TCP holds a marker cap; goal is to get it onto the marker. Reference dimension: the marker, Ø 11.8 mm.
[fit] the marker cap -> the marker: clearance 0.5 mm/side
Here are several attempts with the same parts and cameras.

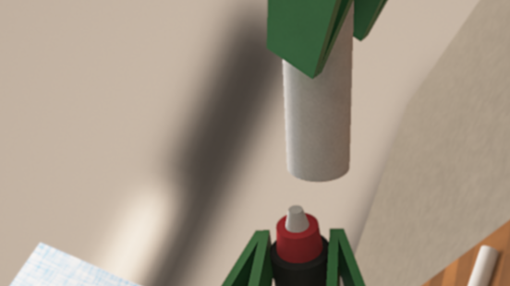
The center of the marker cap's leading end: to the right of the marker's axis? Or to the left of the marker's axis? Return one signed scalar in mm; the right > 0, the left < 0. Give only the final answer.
6.7

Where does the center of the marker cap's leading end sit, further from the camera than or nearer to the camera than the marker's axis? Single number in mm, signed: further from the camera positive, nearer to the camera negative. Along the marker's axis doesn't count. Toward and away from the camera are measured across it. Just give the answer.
11.5

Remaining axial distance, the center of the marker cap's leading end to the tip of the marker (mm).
4.1 mm

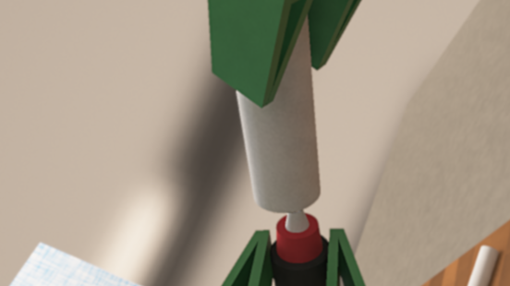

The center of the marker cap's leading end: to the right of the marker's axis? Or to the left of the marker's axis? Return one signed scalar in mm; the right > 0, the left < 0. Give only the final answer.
-1.5

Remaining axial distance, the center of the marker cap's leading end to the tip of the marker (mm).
4.7 mm

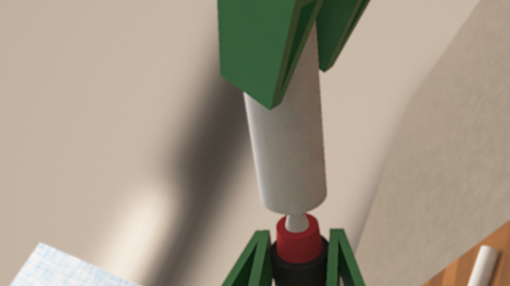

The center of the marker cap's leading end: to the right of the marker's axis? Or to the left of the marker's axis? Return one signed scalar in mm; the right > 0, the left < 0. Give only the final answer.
0.0

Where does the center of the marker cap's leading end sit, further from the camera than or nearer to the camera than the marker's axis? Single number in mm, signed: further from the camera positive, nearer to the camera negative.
0.0

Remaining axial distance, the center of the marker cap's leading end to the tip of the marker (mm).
4.1 mm

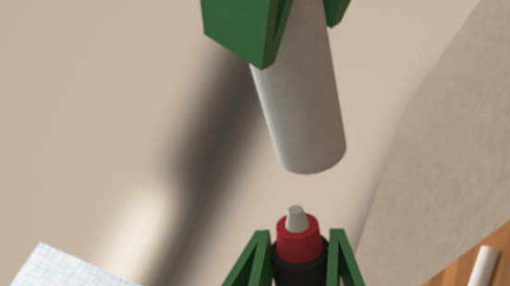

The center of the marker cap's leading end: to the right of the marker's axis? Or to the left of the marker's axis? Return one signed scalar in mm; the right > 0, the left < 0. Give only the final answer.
5.2

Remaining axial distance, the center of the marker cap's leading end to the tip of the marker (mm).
16.0 mm

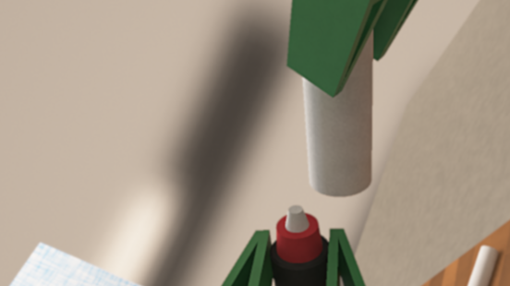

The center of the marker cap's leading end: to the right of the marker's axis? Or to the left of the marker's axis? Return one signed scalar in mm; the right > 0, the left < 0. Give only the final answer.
11.8

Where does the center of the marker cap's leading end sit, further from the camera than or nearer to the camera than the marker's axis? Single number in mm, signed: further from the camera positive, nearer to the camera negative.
9.5

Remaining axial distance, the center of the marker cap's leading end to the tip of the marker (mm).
1.0 mm

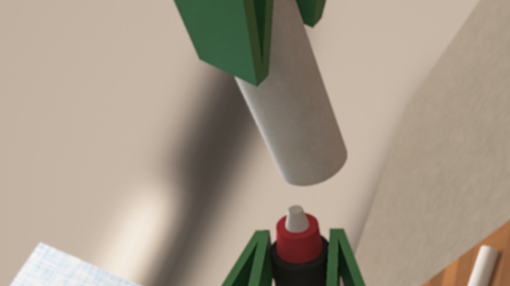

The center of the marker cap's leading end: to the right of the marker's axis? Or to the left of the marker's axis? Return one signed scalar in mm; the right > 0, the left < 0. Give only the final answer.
5.3

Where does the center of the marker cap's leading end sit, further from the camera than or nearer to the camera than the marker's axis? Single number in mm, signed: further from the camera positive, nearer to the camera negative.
-2.0

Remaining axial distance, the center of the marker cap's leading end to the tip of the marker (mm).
14.0 mm

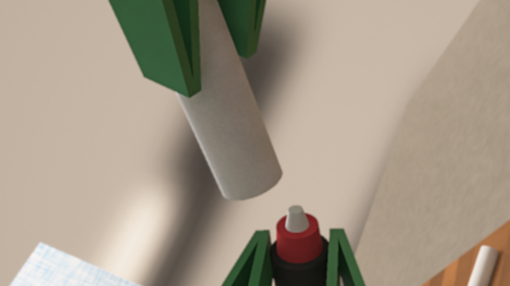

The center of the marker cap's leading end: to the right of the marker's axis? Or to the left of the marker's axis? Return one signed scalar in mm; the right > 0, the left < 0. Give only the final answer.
-9.5

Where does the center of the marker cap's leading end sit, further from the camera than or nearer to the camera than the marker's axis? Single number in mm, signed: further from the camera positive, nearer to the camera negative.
8.7

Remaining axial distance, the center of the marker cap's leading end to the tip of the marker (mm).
3.5 mm

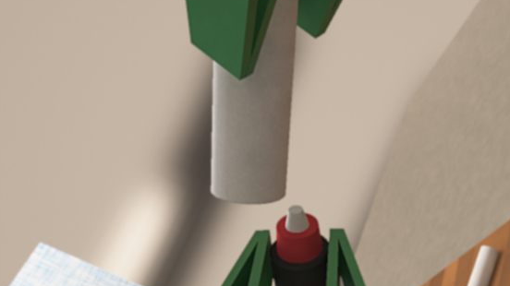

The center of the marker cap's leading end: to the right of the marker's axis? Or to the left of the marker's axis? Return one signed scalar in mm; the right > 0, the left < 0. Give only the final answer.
-10.0

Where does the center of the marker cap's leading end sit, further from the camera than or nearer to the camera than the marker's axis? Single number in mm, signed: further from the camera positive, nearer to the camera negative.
-8.6

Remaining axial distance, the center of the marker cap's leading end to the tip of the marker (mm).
12.4 mm
